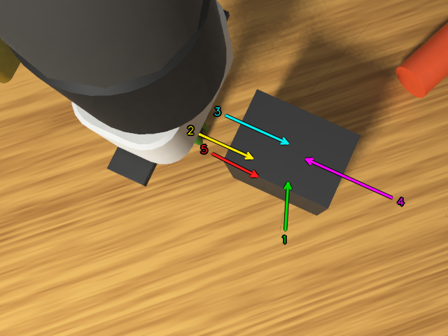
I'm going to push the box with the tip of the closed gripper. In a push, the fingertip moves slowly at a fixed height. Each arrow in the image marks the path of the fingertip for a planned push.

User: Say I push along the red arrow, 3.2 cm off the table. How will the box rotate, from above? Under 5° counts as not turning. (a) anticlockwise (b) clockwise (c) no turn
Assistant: a
